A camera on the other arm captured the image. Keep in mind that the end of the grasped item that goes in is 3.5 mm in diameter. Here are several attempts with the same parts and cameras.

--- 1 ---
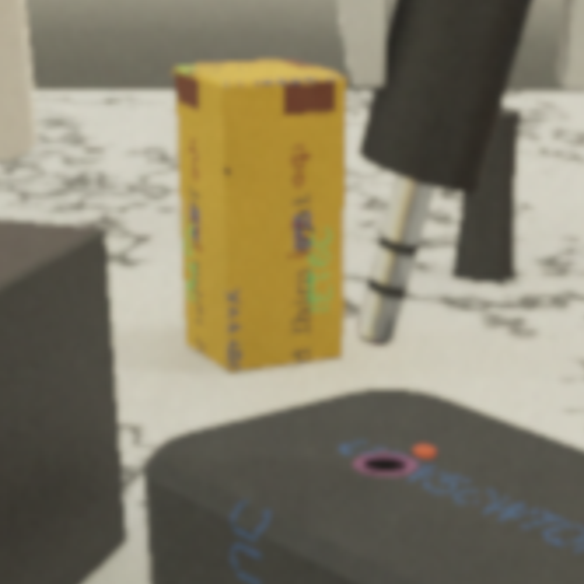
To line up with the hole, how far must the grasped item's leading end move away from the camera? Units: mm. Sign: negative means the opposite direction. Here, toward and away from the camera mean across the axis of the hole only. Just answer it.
0.6
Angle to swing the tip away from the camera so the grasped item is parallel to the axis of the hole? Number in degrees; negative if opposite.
1
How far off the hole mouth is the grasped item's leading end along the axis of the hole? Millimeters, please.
11.1 mm

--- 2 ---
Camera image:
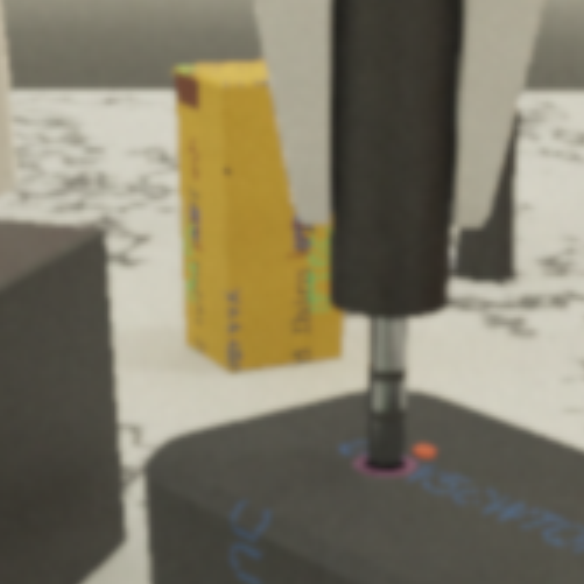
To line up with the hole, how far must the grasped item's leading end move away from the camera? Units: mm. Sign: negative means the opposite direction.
-0.1
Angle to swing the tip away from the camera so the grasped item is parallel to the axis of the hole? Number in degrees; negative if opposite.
0
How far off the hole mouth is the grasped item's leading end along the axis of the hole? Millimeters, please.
0.2 mm

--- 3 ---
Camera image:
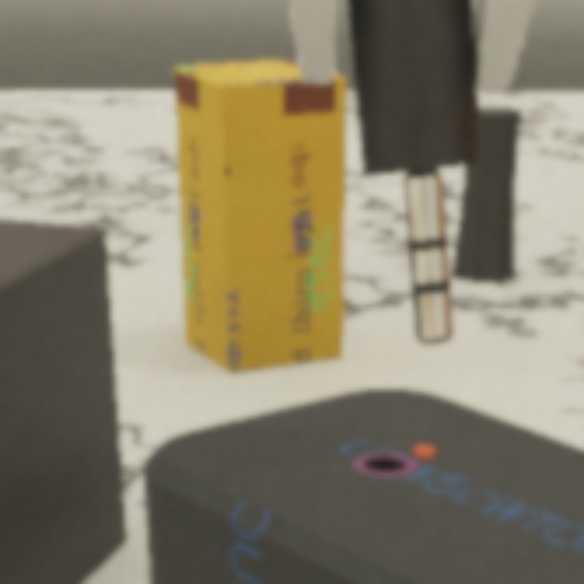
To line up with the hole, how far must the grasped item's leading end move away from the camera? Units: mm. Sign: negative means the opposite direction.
-4.4
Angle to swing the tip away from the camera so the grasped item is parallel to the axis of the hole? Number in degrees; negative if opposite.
10
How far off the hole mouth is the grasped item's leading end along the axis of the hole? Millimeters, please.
9.7 mm

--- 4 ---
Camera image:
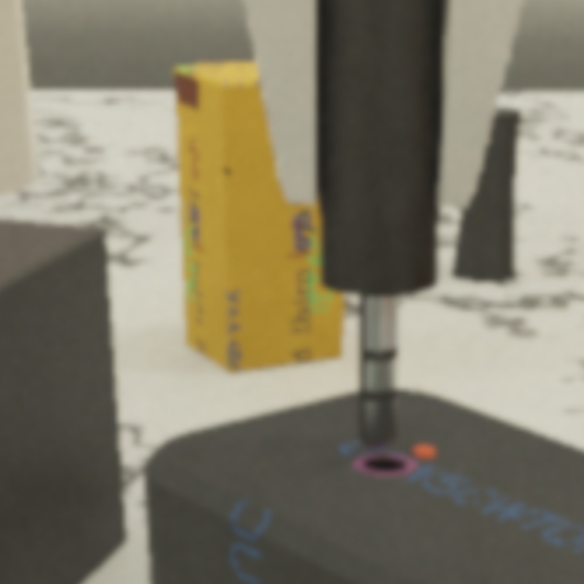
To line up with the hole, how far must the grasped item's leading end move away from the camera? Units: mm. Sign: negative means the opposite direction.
-3.2
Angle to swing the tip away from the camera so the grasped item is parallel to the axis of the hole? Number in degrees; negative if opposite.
1
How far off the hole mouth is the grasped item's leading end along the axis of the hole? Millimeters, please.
1.0 mm

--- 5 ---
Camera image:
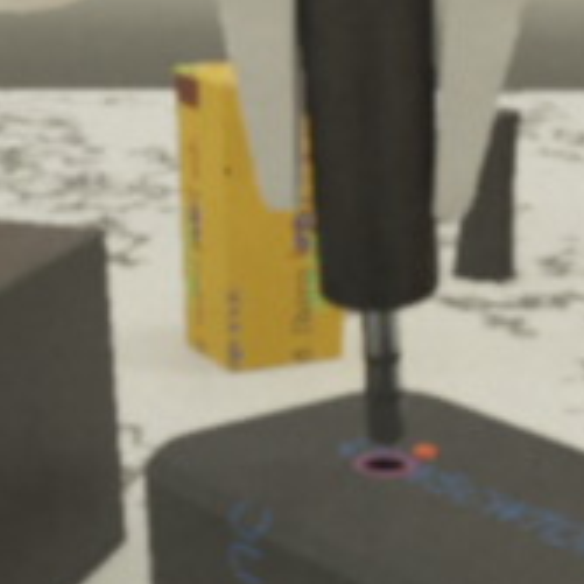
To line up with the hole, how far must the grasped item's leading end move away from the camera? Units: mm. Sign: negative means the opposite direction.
-0.1
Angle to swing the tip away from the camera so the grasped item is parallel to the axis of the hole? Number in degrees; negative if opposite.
-10
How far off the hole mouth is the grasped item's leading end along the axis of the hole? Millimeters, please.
2.3 mm

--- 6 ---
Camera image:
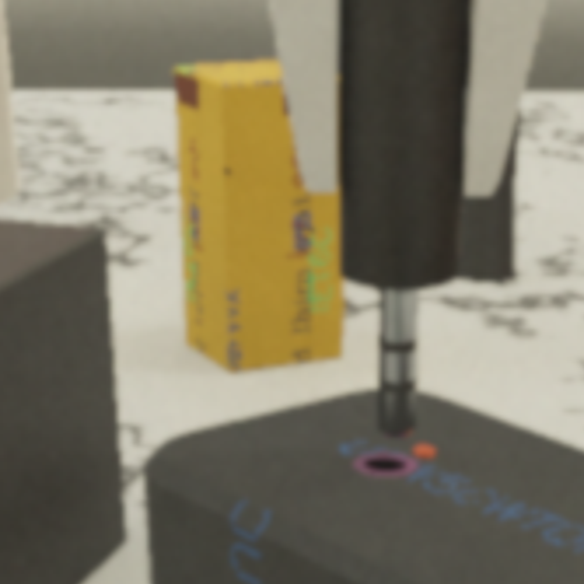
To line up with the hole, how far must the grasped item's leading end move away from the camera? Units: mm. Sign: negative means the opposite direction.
-1.5
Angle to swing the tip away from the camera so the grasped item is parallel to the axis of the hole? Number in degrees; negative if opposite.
-3
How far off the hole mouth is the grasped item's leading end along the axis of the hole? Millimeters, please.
2.5 mm
